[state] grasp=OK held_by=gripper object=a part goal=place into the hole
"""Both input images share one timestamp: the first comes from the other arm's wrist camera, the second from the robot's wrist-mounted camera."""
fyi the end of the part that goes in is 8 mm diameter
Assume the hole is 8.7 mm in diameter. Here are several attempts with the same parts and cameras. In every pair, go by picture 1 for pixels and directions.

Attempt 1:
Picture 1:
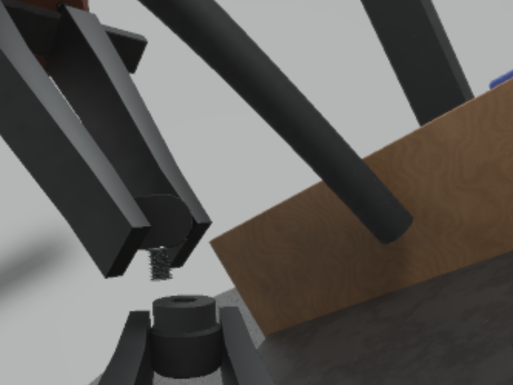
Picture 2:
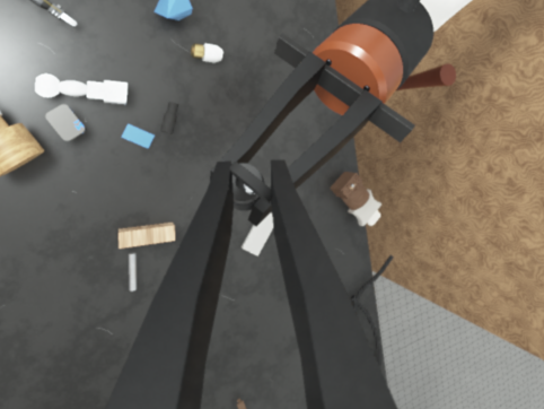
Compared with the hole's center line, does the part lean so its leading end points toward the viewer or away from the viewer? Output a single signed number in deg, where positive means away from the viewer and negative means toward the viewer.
-5

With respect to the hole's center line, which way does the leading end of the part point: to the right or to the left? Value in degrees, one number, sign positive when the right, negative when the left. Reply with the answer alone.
4

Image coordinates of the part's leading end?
(161, 279)

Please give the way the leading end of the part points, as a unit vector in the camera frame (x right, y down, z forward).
[0.11, 0.99, 0.12]

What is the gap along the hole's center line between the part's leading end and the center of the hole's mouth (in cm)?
0.72

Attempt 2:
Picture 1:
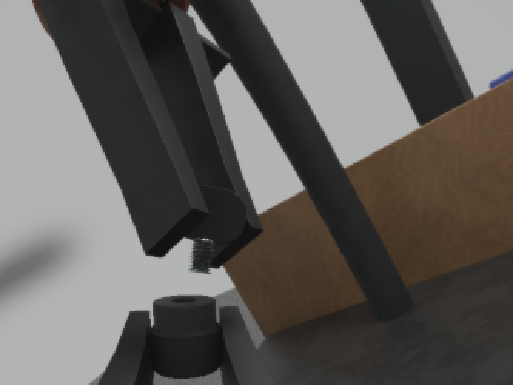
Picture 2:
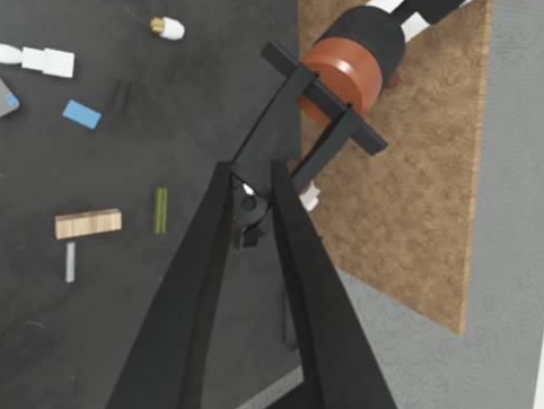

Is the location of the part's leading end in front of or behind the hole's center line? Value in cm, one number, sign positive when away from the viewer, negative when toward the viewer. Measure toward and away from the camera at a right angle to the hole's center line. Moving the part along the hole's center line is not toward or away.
-0.56

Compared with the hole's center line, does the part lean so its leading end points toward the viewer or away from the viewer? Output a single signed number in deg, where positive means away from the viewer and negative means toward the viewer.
-9

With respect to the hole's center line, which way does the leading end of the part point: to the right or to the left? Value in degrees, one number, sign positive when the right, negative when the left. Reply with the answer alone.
-11

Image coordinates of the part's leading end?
(199, 272)

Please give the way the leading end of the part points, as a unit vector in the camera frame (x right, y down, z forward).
[-0.15, 0.99, 0.02]

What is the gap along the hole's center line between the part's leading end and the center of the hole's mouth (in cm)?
1.00

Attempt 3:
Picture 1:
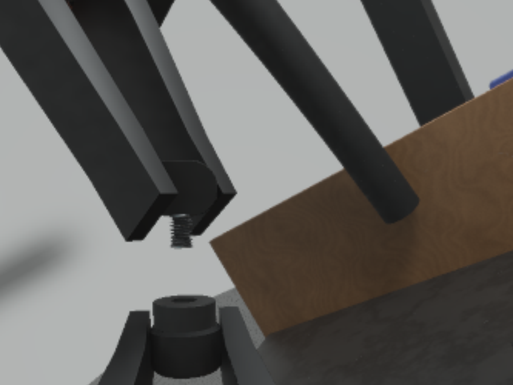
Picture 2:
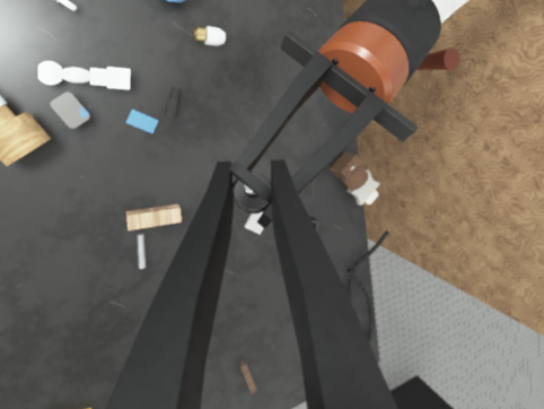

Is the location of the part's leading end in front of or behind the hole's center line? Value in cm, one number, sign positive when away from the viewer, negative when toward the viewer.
0.02

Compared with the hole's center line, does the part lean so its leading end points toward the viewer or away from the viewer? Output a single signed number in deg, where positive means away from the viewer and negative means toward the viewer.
0

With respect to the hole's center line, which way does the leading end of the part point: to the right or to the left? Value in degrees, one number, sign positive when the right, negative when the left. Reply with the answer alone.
0

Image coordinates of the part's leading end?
(181, 247)

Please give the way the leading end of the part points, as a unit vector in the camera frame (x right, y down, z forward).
[0.02, 0.98, 0.19]

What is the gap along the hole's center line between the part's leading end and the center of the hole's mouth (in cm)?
1.79

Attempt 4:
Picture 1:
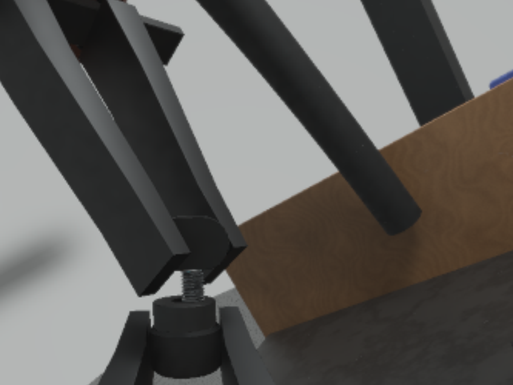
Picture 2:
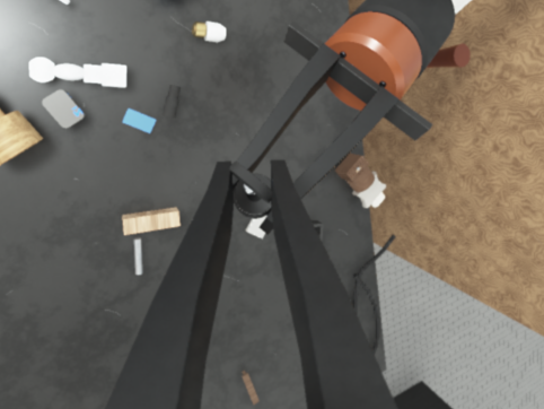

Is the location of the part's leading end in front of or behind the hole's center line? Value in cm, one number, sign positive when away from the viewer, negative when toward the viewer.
-0.16

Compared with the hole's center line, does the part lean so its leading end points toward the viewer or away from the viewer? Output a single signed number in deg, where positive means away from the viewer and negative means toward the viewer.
0

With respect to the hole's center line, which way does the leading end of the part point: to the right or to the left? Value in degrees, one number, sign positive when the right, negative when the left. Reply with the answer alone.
0

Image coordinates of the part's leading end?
(193, 300)

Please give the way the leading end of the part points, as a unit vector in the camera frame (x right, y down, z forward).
[0.03, 0.98, 0.19]

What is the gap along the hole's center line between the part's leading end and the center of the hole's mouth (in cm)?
0.02

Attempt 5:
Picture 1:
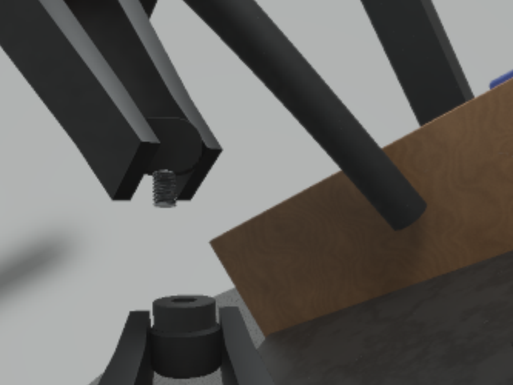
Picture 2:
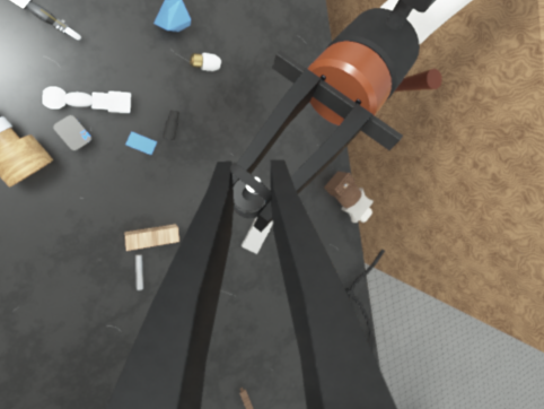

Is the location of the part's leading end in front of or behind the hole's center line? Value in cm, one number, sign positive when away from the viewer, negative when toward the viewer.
-0.02

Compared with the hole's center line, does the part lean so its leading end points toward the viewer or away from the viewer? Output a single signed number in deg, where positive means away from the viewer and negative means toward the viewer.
-8

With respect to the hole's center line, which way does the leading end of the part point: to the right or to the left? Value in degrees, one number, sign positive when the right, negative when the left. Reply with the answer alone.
-2

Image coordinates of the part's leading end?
(164, 206)

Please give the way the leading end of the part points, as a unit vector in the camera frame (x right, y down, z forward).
[0.01, 1.00, 0.04]

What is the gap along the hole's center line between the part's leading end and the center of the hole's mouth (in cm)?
3.14
